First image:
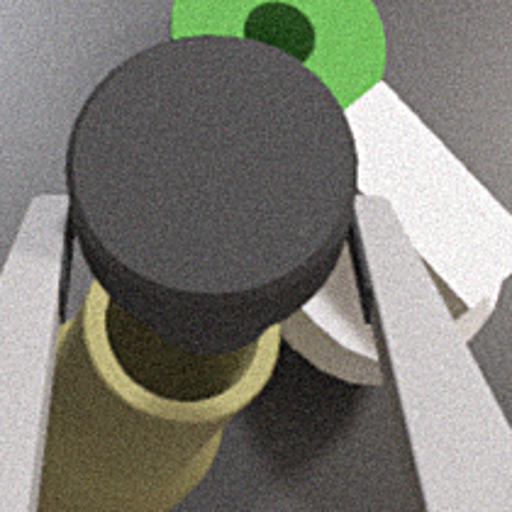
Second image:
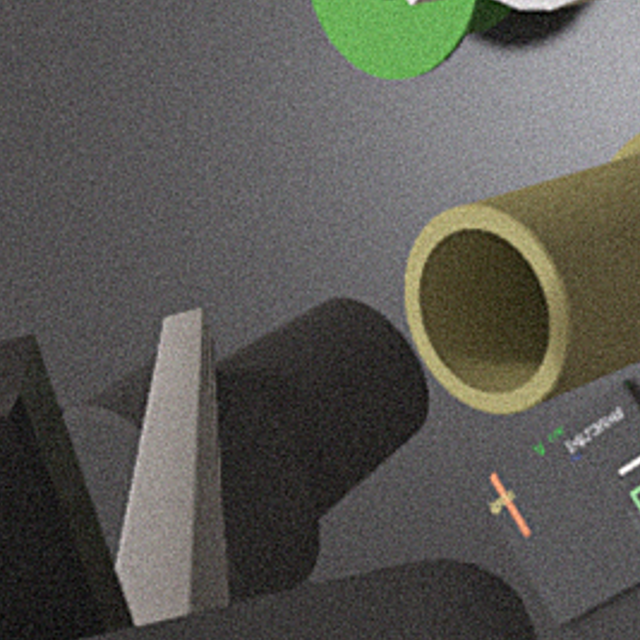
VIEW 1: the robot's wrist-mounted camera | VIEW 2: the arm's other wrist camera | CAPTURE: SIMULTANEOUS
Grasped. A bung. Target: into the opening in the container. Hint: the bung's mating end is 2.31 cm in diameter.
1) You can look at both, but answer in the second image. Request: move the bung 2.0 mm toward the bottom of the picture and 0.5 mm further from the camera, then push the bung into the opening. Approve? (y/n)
No. That move goes the wrong way. Tilt the bung's rear end 12.1 degrees toward the top of the picture and 4.6 degrees nearer to the camera, pivoting on its leading end. Move the bung 2.0 mm toward the top of the picture and 0.5 mm further from the camera. Then guide it straight in.
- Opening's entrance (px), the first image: (182, 324)
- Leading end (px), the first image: (209, 279)
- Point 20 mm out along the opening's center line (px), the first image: (214, 281)
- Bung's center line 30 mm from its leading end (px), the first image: (211, 195)
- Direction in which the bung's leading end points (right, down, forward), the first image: [0.02, 0.40, 0.92]
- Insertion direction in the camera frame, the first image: [-0.21, 0.40, 0.89]
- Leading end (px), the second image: (366, 369)
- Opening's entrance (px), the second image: (481, 311)
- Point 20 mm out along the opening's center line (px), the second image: (380, 348)
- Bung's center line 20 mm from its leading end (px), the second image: (257, 446)
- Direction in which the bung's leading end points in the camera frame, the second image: [0.72, -0.48, 0.50]
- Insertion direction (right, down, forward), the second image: [0.77, -0.27, 0.58]
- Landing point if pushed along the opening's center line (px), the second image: (489, 324)
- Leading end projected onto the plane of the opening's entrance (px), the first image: (172, 332)
